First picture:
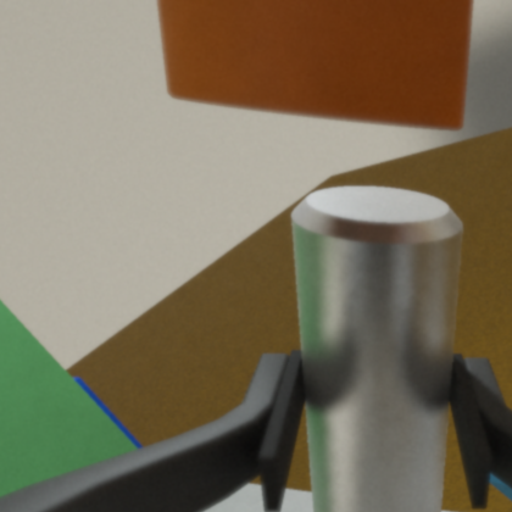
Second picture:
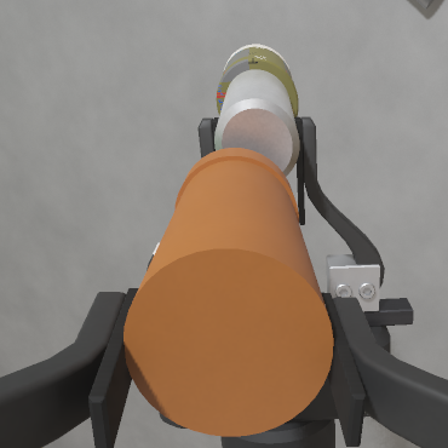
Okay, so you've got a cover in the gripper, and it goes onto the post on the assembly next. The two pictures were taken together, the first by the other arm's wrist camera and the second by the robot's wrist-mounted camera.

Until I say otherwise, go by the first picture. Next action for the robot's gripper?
Swing the cover's back end 5 degrees toward the camera, pivoting on its leading end. Shift the cover 6.2 mm right and 12.4 mm away from the camera. Then guide it straight on.
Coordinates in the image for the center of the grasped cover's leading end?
[323, 113]
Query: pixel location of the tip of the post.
[379, 202]
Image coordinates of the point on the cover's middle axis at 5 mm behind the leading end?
[322, 57]
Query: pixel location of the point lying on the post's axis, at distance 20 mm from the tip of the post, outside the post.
[379, 22]
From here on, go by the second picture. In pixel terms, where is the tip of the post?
[257, 146]
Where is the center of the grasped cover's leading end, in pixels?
[238, 206]
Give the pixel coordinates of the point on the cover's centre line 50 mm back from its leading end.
[235, 262]
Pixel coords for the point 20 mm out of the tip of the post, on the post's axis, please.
[257, 164]
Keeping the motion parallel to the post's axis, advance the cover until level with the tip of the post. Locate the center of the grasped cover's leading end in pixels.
[239, 193]
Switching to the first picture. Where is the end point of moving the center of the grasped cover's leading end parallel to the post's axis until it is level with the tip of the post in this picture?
[328, 226]
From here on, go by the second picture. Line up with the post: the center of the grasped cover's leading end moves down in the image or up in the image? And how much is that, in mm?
Up, 12.6 mm
